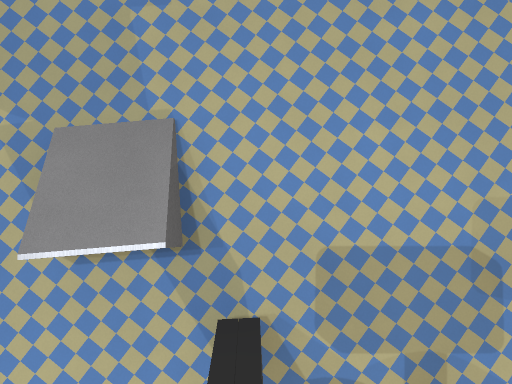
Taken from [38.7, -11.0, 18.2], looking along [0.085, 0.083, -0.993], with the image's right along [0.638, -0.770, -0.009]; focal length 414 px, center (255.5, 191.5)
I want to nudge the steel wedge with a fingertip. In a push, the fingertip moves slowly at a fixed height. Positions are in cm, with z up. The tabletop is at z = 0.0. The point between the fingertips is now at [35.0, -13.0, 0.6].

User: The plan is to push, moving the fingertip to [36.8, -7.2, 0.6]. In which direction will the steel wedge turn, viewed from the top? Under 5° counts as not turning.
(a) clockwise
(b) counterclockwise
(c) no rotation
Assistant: b
